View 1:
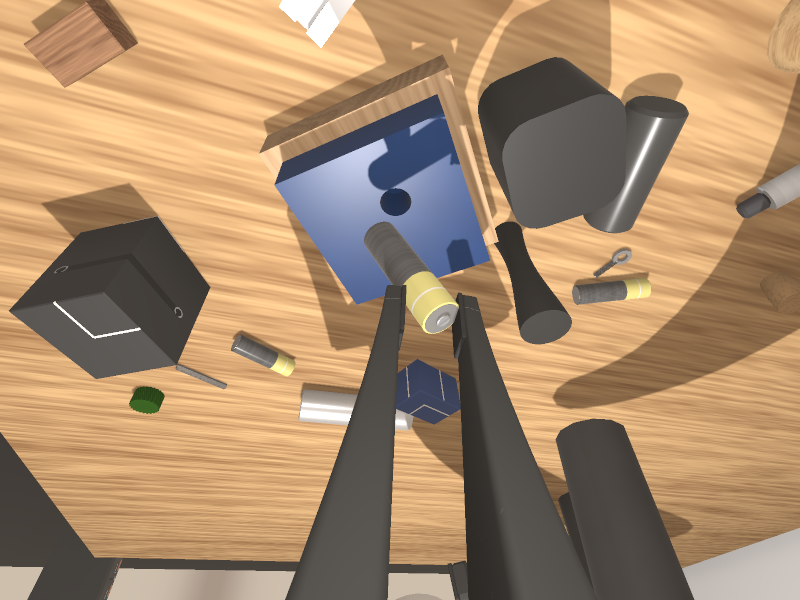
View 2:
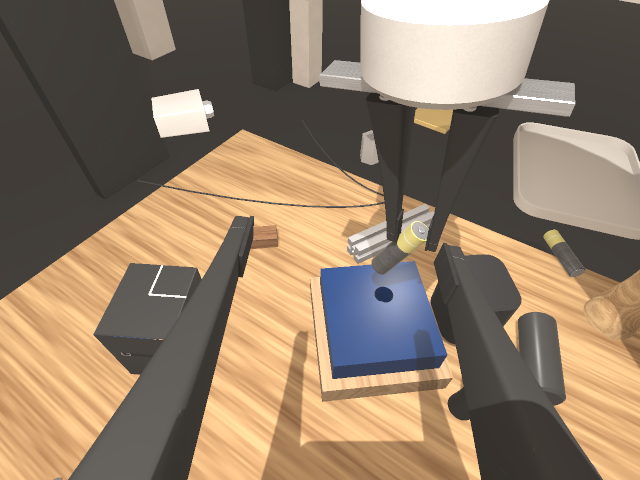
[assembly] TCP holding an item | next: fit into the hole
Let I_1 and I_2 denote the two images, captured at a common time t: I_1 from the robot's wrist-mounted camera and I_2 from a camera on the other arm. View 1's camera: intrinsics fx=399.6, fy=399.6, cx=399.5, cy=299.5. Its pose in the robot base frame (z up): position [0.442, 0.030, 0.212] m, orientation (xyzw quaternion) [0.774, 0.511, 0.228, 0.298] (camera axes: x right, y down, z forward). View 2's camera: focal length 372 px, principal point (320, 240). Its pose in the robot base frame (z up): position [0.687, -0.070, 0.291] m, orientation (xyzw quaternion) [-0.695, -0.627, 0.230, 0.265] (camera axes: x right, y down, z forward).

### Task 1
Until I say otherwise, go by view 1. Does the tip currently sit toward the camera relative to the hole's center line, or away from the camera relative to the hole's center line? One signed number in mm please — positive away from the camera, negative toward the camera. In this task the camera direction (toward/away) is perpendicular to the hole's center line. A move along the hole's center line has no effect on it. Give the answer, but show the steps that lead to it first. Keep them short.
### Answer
View 1: tip at (379, 236), hole at (395, 202)
View 2: tip at (379, 265), hole at (383, 294)
Let g be the gap along the axis, d the offset away from view 1's camera, and s the offset to the right in view 1
s ≈ -7.8 mm
In view 1 it looks 12.9 mm out along the axis: 0.51 g + 0.86 d + 0.03 s = 12.9
In view 2 it looks 19.3 mm out along the axis: 0.56 g - 0.83 d + 0.06 s = 19.3
Solving: g = 30.8 mm, d = -3.0 mm
Answer: -3.0
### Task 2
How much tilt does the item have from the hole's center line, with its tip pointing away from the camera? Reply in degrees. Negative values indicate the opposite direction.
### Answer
-3
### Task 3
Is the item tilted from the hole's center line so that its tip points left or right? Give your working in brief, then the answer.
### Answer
Tip at (379, 236)
50 mm back along its center line: (442, 319)
If it were straight, that would be at (381, 327)
The difference has a component of 61.4 px right
At about 3.07 px/mm, that's 61.4 / 3.07 = 20.0 mm
Its rear end leans asin(20.0 / 50) = 24° that way, so its tip points left
Answer: Left
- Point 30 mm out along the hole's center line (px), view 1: (398, 239)
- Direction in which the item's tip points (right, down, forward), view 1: [-0.45, -0.65, 0.62]
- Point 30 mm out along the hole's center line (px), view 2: (389, 271)
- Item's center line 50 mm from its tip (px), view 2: (420, 230)
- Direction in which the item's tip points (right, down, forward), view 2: [-0.39, 0.49, 0.78]
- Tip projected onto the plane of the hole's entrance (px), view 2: (374, 289)
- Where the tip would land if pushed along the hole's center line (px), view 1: (378, 197)
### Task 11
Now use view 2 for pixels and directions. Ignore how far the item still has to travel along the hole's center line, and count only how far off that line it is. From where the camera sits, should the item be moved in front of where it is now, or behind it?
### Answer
in front
